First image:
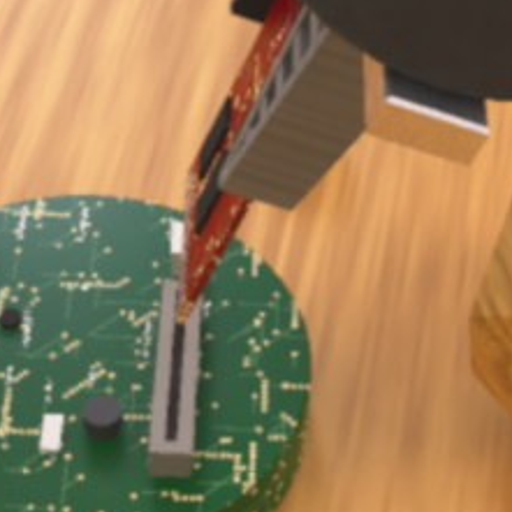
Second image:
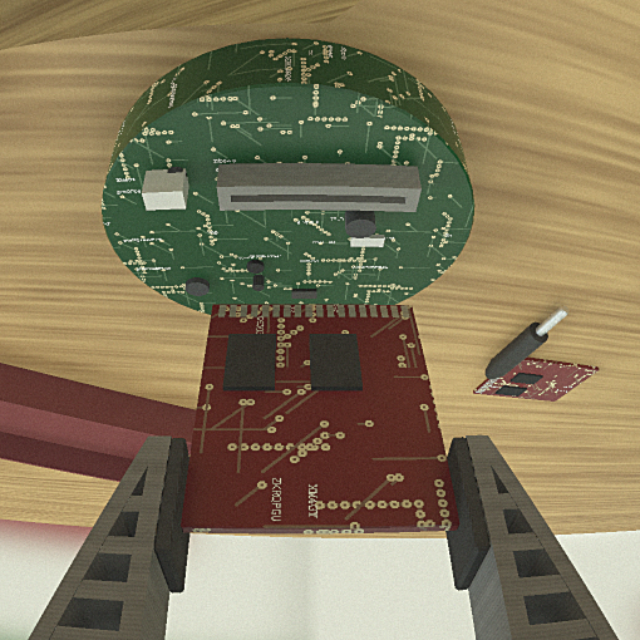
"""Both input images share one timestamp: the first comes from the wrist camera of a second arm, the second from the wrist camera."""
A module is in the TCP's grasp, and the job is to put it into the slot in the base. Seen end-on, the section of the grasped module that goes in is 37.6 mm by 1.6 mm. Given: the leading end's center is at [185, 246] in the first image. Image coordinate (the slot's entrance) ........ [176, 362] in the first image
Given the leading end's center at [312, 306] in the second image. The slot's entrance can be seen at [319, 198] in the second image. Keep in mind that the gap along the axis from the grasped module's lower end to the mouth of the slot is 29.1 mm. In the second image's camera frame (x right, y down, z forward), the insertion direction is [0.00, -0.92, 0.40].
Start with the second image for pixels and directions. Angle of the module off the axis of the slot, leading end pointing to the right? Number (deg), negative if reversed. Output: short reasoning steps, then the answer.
Leading end at [312, 306]
30 mm back along its center line: [317, 427]
If it were straight, that would be at [315, 460]
The difference has a component of 3.3 px to the right
At about 6.26 px/mm, that's 3.3 / 6.26 = 0.5 mm
Its back end leans asin(0.5 / 30) = 1° that way, so its leading end points to the left
Final answer: -1
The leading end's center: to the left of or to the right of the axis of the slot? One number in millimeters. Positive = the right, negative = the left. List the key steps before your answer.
Leading end at [312, 306], slot at [319, 198]
Gap along the axis ≈ 29.1 mm
Pushed straight in, it lands at [310, 192]
Its miss has a component of 9.0 px to the left
Scale that way ≈ 4.65 px/mm
Offset = 9.0 / 4.65 = 1.9 mm
Final answer: -1.9
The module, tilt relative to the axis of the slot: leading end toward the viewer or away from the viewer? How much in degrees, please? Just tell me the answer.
away, 21 deg
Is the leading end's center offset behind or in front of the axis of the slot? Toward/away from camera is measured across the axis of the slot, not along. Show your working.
The second image: leading end at [312, 306], slot at [319, 198]
The first image: leading end at [185, 246], slot at [176, 362]
Let g be the gap along the axis, d the offset away from the second image's camera, and s the offset to the right in the second image
s ≈ -1.9 mm
In the second image it looks 20.3 mm out along the axis: 0.74 g + 0.67 d + 0.01 s = 20.3
In the first image it looks 1.8 mm across the axis (right is positive): -1.0 d - 0.01 s = 1.8
Solving: g = 29.1 mm, d = -1.8 mm
Final answer: in front
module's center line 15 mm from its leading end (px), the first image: [216, 188]
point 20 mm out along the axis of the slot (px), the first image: [175, 289]
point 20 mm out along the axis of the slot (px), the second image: [321, 272]
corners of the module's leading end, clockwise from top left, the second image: [212, 303], [411, 304], [410, 311], [213, 310]
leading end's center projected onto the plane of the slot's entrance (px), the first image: [186, 354]
